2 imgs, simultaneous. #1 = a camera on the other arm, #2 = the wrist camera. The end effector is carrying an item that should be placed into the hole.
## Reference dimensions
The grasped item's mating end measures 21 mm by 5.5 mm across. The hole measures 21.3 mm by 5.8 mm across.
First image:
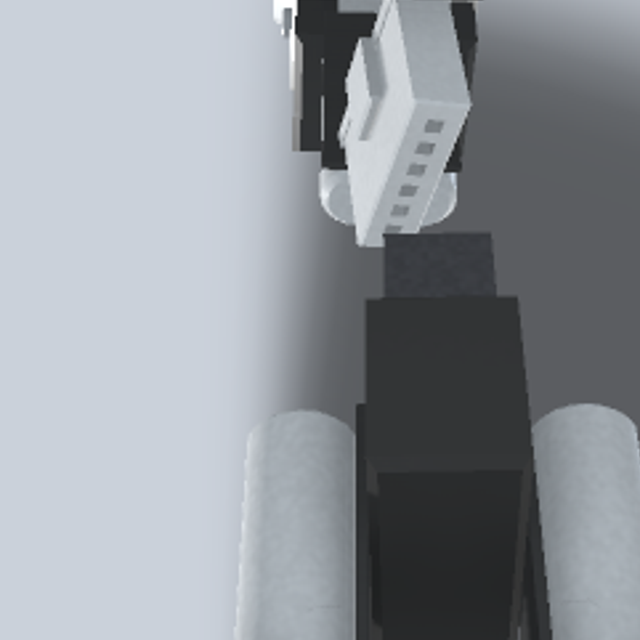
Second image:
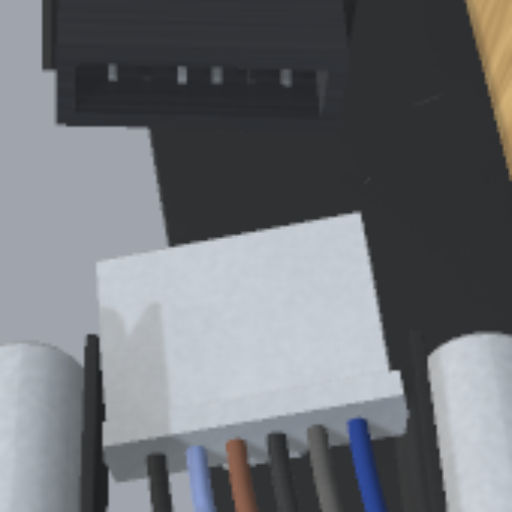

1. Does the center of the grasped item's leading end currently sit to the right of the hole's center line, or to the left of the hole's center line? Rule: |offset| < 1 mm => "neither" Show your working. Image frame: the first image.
Leading end at (412, 180), hole at (436, 327)
Gap along the axis ≈ 16.4 mm
Pushed straight in, it lands at (417, 311)
Its miss has a component of 18.0 px left
Scale that way ≈ 11.33 px/mm
Offset = 18.0 / 11.33 = 1.6 mm
Final answer: left
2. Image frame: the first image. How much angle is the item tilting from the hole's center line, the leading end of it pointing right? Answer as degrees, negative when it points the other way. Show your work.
Leading end at (412, 180)
10 mm back along its center line: (399, 105)
If it were straight, that would be at (409, 110)
The difference has a component of 9.9 px left
At about 9.98 px/mm, that's 9.9 / 9.98 = 1.0 mm
Its back end leans asin(1.0 / 10) = 6° that way, so its leading end points right
Final answer: 6
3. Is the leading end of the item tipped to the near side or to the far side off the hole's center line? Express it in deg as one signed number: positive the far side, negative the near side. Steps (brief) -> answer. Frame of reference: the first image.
Leading end at (412, 180)
10 mm back along its center line: (399, 105)
If it were straight, that would be at (409, 110)
The difference has a component of 5.4 px to the near side
At about 7.42 px/mm, that's 5.4 / 7.42 = 0.7 mm
Its back end leans asin(0.7 / 10) = 4° that way, so its leading end points to the far side
Final answer: 4
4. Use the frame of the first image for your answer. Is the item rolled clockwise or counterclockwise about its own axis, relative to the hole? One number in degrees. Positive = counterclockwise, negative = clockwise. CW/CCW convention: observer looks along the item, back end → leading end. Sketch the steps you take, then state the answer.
Across its leading end, its midline runs from (384, 178) to (439, 182)
Matched to the hole, that would run from (383, 183) to (440, 177)
So it's rolled about 15° counterclockwise
Final answer: 15
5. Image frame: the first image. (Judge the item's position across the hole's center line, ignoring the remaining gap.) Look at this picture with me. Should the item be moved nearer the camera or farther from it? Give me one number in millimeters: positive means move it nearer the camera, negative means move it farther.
-2.3 mm
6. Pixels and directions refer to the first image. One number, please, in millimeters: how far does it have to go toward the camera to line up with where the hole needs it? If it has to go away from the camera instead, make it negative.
-2.3 mm
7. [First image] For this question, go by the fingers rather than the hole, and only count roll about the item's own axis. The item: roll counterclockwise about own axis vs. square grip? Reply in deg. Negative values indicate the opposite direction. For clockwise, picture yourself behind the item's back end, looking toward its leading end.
11
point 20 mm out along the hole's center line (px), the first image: (428, 170)
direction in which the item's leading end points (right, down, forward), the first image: [0.12, 0.73, -0.67]
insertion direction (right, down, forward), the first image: [0.01, 0.69, -0.72]
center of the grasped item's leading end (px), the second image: (233, 253)
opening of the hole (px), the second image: (200, 92)
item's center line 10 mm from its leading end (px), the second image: (246, 363)
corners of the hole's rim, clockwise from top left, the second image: (75, 64), (328, 70), (320, 119), (74, 113)
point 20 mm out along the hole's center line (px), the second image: (207, 275)
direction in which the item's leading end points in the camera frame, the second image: [-0.08, -0.78, 0.62]
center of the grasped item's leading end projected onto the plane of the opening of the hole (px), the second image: (225, 106)
